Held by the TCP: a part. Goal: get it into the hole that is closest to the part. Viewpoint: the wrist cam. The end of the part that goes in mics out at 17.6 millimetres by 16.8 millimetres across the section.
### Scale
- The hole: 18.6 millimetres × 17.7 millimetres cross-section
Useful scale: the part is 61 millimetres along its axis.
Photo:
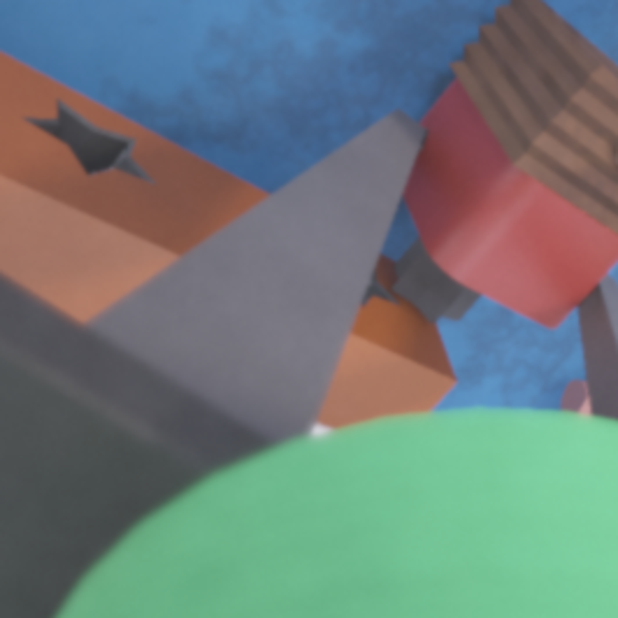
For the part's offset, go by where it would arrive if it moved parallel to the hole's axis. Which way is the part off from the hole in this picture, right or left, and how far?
Right, 13.1 mm

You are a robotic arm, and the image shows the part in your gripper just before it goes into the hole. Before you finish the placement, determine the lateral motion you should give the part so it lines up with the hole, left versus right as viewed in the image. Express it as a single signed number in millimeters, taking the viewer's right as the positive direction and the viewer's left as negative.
-13.1 mm

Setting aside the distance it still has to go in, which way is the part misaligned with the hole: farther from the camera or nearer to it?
Farther

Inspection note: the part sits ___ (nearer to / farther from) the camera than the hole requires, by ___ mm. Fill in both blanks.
Farther from, 7.7 mm
